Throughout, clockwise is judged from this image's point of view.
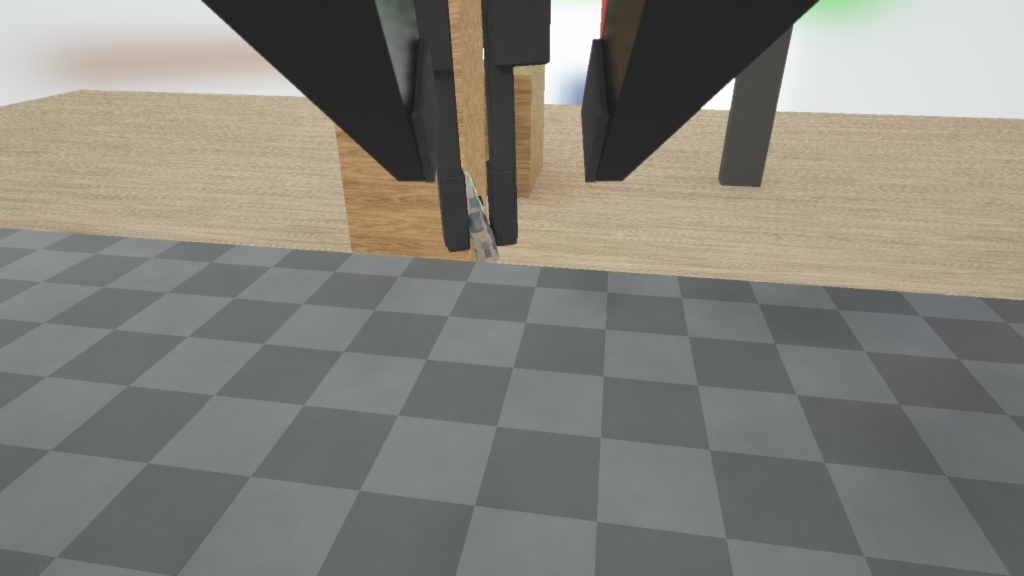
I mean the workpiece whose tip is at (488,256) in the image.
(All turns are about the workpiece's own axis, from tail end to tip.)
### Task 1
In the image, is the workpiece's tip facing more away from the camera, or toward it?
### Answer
toward
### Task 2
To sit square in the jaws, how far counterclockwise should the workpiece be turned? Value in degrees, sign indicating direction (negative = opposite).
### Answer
-10
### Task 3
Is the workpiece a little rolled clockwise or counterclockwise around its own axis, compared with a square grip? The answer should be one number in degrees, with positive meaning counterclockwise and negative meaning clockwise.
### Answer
+10
